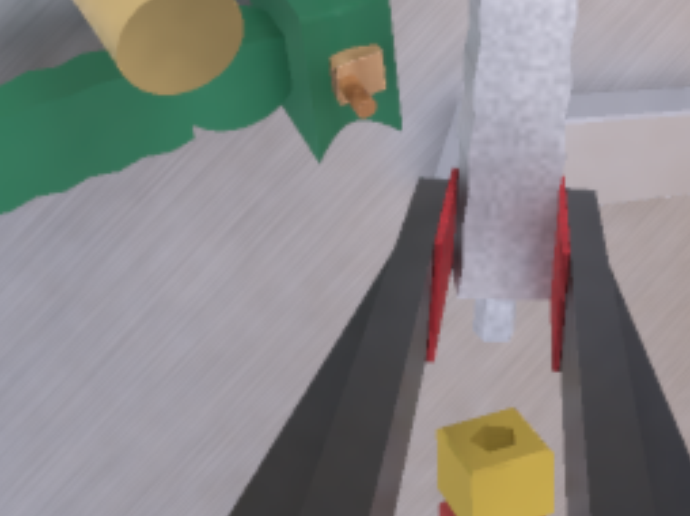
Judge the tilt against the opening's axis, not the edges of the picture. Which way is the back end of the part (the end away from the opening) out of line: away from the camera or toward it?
Away from the camera

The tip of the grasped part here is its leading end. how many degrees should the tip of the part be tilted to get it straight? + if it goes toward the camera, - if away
-5°

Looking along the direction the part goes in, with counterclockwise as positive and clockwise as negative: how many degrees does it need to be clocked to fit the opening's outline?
18°

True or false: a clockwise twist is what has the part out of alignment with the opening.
True

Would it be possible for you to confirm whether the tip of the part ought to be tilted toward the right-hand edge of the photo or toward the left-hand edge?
It ought to be tilted toward the right-hand edge.
